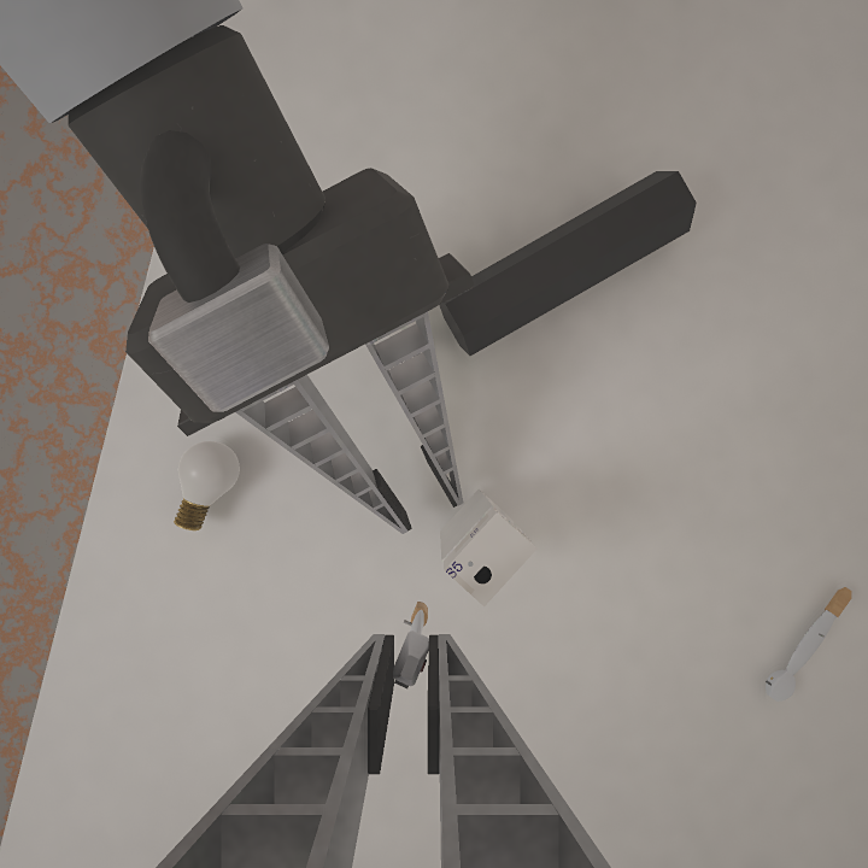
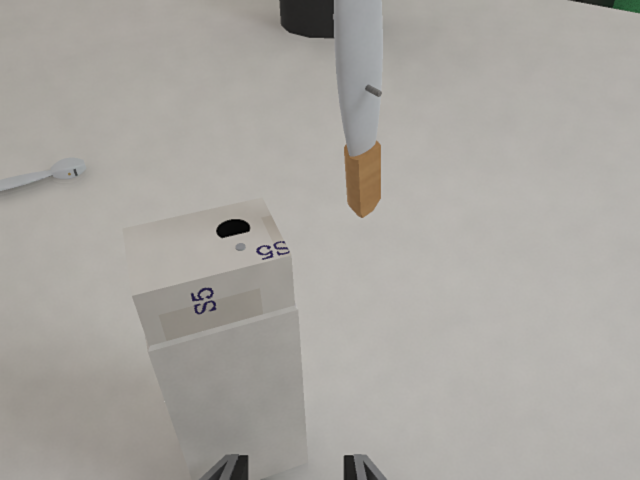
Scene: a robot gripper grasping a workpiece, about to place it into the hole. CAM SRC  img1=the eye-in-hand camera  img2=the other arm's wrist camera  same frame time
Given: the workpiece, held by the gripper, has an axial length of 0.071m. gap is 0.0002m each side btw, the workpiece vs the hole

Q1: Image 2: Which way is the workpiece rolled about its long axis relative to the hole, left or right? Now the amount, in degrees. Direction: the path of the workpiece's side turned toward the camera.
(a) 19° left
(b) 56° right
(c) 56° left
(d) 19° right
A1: d
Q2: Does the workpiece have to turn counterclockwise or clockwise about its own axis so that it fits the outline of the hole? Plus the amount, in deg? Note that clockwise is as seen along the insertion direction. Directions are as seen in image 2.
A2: clockwise, 19°
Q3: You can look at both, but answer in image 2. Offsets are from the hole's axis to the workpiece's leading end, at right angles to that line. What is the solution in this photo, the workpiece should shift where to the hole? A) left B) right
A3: A
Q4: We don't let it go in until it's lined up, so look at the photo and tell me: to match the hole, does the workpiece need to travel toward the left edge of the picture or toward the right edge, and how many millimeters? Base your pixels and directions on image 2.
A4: Toward the left edge, 26.7 mm
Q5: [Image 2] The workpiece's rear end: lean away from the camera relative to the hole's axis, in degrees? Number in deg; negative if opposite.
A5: -7
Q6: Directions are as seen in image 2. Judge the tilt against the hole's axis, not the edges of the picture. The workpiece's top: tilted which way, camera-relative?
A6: Toward the camera.
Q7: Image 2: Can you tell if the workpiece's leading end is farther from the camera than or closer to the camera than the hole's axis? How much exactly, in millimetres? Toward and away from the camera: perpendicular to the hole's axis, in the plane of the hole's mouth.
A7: closer, 2.5 mm
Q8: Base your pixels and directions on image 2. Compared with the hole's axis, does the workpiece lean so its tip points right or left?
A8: right
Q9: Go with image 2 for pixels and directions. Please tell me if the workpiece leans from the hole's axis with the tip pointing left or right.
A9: right
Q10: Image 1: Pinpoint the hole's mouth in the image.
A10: [482, 574]
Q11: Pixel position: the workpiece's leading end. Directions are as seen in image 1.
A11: [419, 609]
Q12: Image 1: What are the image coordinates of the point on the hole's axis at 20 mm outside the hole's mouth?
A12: [488, 591]
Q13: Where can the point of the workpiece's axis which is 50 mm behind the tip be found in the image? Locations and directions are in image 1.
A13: [413, 644]
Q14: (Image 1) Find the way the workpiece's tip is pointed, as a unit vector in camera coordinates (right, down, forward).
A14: [0.00, 0.15, 0.99]
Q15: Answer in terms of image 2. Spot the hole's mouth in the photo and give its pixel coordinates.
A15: [233, 229]
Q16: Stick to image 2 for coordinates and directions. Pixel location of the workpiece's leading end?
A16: [364, 212]
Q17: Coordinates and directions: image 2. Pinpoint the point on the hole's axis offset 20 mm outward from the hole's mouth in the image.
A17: [220, 143]
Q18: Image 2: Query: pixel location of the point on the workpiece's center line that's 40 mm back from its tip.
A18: [358, 14]
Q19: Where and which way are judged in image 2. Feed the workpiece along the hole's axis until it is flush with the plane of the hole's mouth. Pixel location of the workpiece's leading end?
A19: [363, 229]
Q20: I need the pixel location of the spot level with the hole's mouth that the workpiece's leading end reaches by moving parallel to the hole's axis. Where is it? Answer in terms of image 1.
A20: [419, 605]
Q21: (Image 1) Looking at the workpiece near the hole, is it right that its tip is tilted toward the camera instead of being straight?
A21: No
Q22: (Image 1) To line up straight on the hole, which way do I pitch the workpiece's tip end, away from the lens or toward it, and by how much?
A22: Toward the lens, 8°
